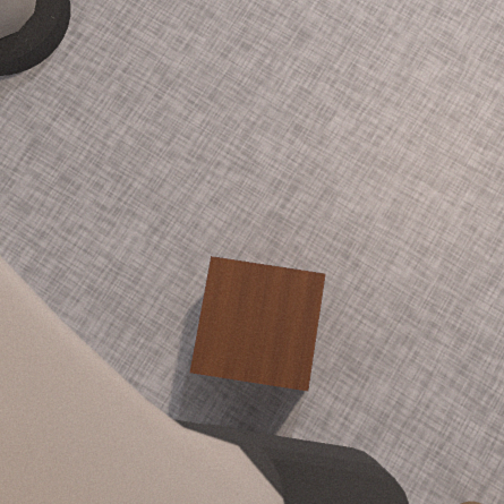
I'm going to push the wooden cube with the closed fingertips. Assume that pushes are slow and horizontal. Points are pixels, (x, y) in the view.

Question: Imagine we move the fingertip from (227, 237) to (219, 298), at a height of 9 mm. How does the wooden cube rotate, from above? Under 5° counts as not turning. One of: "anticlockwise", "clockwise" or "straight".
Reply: anticlockwise

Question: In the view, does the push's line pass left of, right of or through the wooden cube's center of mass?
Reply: Left of it

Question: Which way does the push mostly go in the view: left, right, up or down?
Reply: down
